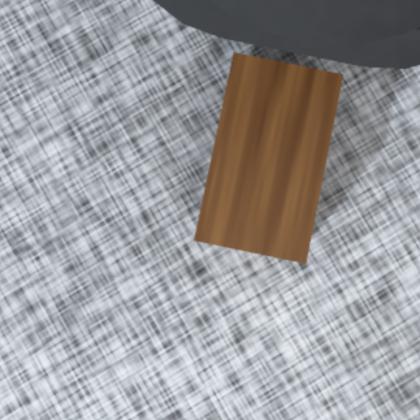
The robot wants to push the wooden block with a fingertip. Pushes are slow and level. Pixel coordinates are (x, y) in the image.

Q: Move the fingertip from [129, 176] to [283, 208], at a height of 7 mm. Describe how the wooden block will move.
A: It slides, and turns counterclockwise by about 55° (seen from above).
